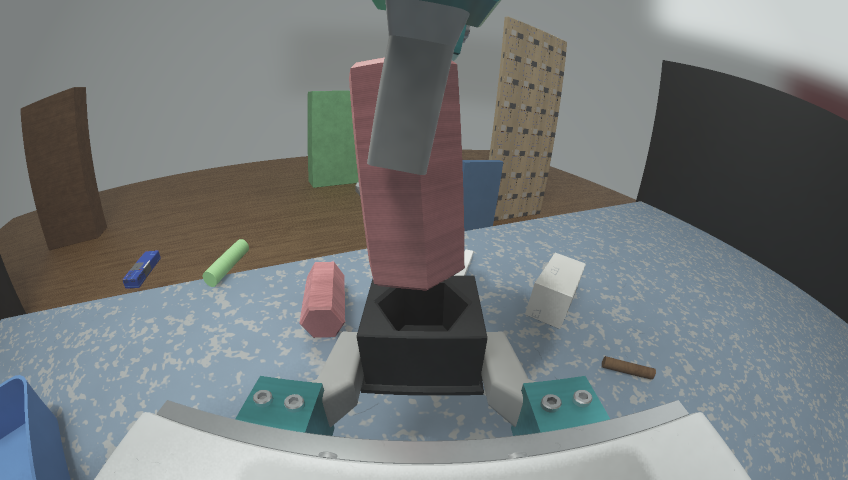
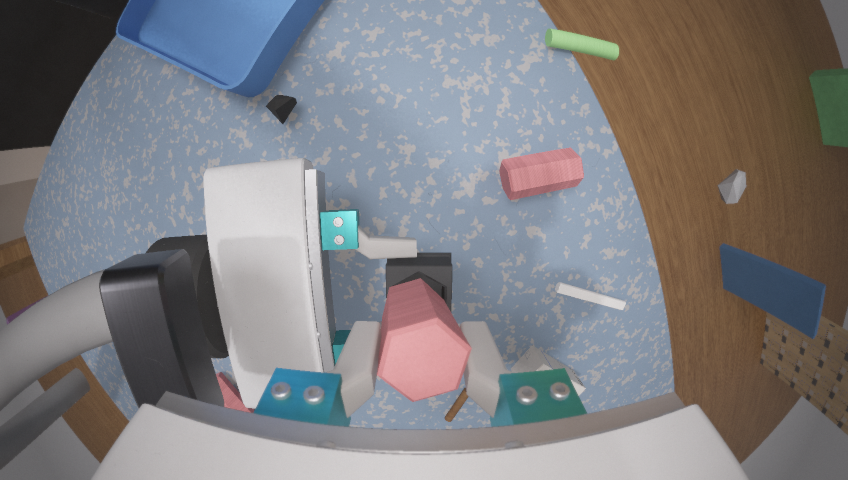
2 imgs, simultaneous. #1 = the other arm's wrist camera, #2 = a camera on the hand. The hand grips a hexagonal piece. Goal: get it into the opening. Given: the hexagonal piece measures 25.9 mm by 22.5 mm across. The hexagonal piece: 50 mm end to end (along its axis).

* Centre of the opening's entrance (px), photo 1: (422, 301)
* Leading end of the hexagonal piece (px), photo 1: (415, 269)
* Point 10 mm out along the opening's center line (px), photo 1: (422, 272)
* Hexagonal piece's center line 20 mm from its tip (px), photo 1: (408, 193)
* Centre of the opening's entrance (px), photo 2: (419, 301)
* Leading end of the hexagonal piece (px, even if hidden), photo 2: (412, 307)
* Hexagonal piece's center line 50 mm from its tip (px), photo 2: (424, 364)
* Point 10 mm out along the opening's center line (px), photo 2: (418, 309)
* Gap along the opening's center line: 12.5 mm
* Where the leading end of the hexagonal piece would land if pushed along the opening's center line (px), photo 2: (413, 297)
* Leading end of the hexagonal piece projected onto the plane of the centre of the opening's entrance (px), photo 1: (415, 307)

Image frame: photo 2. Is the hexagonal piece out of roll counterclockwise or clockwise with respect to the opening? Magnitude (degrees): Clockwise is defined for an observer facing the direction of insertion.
Clockwise, 14 degrees

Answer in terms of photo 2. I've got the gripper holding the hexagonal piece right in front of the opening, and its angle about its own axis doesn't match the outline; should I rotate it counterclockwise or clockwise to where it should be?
Rotate it 14° counterclockwise.

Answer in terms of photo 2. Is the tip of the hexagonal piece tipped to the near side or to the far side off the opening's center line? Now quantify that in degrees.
Far side, 4 degrees

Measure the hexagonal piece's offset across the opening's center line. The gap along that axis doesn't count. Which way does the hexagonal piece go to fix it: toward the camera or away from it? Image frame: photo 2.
Away from the camera, 1.9 mm.

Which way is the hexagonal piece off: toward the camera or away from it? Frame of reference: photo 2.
Toward the camera, 1.9 mm.

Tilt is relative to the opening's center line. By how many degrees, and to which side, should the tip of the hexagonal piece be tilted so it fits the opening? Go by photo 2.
5° to the right

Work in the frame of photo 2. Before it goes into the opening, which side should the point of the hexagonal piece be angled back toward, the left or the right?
It should be angled back toward the right.

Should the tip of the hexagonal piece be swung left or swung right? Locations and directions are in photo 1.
It should be swung left.

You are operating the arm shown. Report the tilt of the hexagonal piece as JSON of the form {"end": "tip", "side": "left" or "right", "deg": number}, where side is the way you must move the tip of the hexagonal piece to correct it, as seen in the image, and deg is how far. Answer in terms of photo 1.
{"end": "tip", "side": "left", "deg": 3}

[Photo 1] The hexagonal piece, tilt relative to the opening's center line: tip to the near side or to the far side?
Near side
